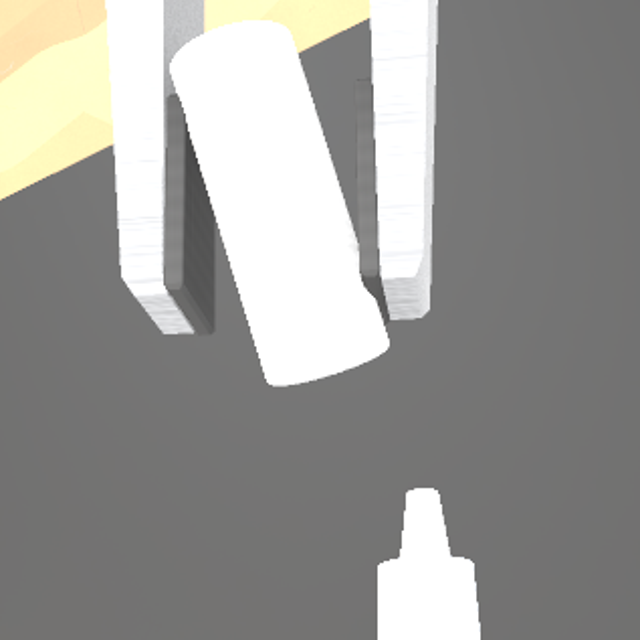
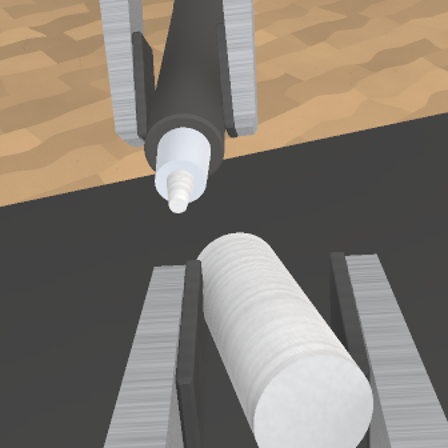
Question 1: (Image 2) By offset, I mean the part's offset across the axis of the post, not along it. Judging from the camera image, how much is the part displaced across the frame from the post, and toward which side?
10 mm toward the right
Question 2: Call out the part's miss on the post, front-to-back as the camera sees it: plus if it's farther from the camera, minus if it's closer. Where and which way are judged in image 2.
+2 mm
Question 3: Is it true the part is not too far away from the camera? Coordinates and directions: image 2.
No
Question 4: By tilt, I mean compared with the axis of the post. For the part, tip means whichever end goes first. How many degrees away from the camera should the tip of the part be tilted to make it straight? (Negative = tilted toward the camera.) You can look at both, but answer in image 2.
-15°
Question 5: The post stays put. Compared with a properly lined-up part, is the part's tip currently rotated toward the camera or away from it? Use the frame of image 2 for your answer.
The tip is rotated 15° away from the camera.
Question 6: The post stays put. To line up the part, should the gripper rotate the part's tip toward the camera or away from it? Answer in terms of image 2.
Rotate the tip 15° toward the camera.
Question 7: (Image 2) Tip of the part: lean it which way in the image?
Right
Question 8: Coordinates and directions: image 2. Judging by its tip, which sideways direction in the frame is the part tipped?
Left
